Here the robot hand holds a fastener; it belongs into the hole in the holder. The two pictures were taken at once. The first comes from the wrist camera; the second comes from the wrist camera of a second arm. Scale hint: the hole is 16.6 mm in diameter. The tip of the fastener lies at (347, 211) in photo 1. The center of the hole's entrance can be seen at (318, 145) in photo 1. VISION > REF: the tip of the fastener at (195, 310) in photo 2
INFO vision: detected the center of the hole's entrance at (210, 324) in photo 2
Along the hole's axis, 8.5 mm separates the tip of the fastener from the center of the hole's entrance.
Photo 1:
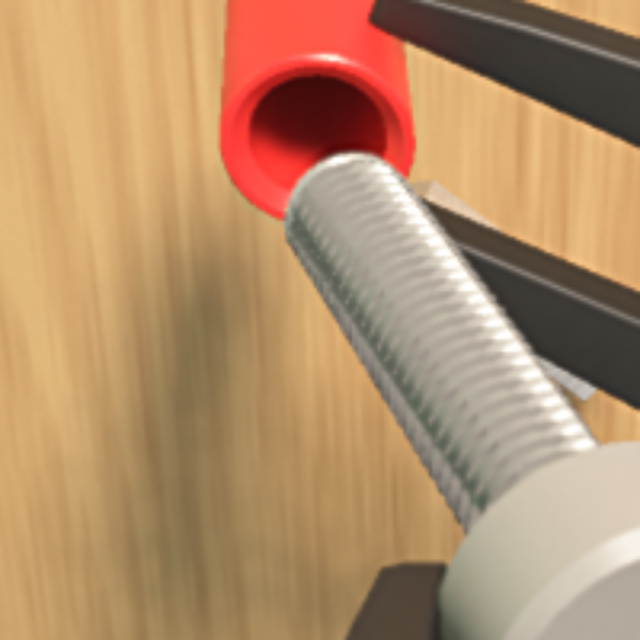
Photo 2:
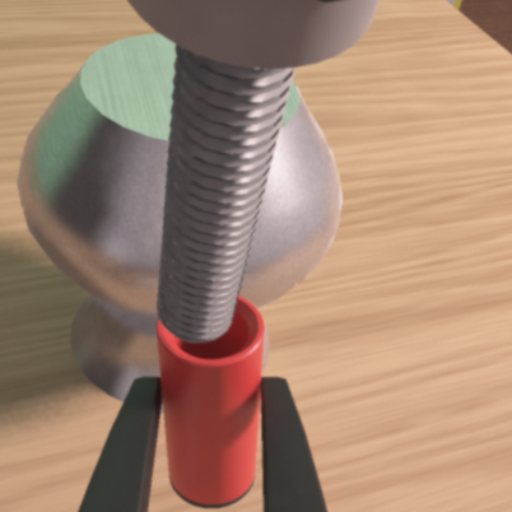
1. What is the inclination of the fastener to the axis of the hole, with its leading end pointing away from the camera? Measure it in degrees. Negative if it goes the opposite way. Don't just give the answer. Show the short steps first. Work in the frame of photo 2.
If it were straight, the fastener would be seen about 47° from end-on
It's seen about 32° from end-on
Its tail end leans 47 - 32 = 15° toward the camera, so its leading end points away from the camera
=> 15

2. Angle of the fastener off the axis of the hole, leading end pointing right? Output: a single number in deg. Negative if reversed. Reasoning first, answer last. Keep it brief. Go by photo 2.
Leading end at (195, 310)
50 mm back along its center line: (224, 127)
If it were straight, that would be at (187, 71)
The difference has a component of 35.3 px right
At about 6.78 px/mm, that's 35.3 / 6.78 = 5.2 mm
Its tail end leans asin(5.2 / 50) = 6° that way, so its leading end points left
=> -6

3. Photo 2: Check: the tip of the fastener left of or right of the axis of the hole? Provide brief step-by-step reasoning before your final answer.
Leading end at (195, 310), hole at (210, 324)
Gap along the axis ≈ 8.5 mm
Pushed straight in, it lands at (196, 339)
Its miss has a component of 14.7 px left
Scale that way ≈ 4.73 px/mm
Offset = 14.7 / 4.73 = 3.1 mm
=> left

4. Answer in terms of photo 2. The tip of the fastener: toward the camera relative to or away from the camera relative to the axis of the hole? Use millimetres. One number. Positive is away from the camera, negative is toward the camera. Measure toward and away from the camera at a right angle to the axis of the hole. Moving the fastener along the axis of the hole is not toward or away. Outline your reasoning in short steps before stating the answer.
Photo 2: leading end at (195, 310), hole at (210, 324)
Photo 1: leading end at (347, 211), hole at (318, 145)
Let g be the gap along the axis, d the offset away from photo 2's camera, and s the offset to the right in photo 2
s ≈ -3.1 mm
In photo 2 it looks 2.9 mm out along the axis: 0.71 g + 0.7 d + 0.01 s = 2.9
In photo 1 it looks 3.1 mm across the axis (right is positive): -0.95 d + 0.32 s = 3.1
Solving: g = 8.4 mm, d = -4.3 mm
=> -4.3
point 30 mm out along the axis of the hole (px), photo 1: (322, 273)
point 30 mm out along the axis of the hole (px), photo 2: (209, 208)
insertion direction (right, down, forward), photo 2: [-0.03, 0.67, 0.74]
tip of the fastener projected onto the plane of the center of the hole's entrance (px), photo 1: (345, 177)

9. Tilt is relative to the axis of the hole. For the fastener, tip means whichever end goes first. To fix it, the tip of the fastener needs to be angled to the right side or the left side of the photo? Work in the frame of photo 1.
It needs to be angled to the right side.

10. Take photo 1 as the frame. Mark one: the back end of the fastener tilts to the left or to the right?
right
